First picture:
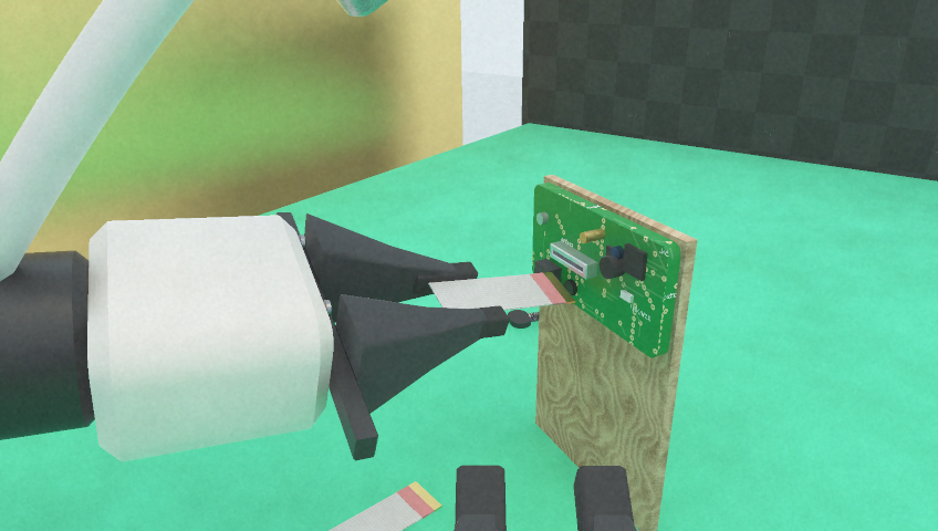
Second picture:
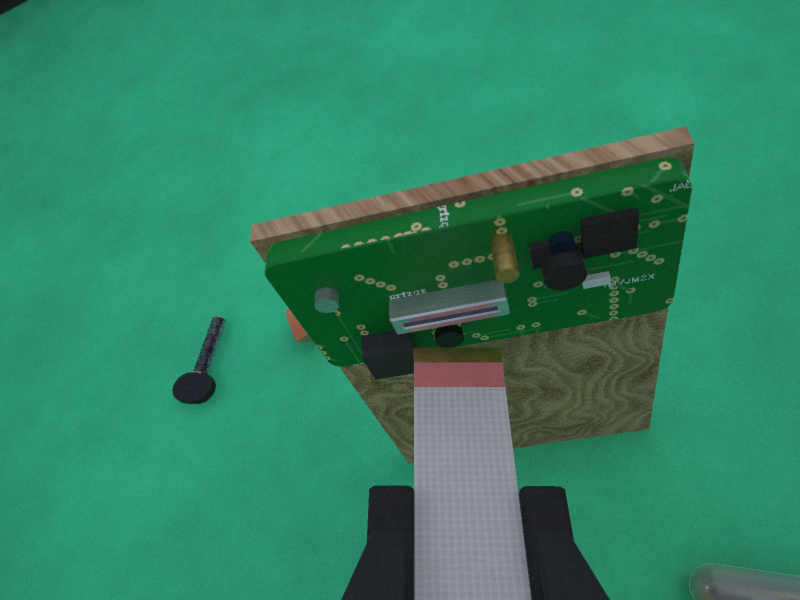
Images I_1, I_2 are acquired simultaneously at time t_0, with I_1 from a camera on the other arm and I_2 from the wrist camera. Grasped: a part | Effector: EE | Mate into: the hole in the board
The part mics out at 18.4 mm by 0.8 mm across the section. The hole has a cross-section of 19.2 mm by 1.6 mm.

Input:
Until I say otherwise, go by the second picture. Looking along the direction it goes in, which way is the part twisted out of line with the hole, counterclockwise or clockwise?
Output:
It's twisted 14° clockwise out of line.
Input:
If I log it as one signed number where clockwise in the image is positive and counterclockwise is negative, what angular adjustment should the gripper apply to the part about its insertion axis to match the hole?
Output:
-14°
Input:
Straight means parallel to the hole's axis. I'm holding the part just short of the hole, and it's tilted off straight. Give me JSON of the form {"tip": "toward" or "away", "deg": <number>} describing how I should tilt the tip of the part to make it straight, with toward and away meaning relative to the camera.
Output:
{"tip": "toward", "deg": 7}
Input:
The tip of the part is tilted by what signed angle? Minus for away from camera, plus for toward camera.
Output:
-7°
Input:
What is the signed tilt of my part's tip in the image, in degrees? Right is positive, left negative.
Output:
2°
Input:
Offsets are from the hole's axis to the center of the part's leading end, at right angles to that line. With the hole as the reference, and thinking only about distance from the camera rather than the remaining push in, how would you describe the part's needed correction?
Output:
Closer to the camera
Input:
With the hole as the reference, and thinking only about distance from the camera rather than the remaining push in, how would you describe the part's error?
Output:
Further from the camera than the target
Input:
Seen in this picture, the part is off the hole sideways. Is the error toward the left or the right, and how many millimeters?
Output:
Toward the right, 0.7 mm
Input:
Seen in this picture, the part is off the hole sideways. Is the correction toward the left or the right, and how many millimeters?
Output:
Toward the left, 0.7 mm
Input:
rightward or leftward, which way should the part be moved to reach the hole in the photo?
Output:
leftward
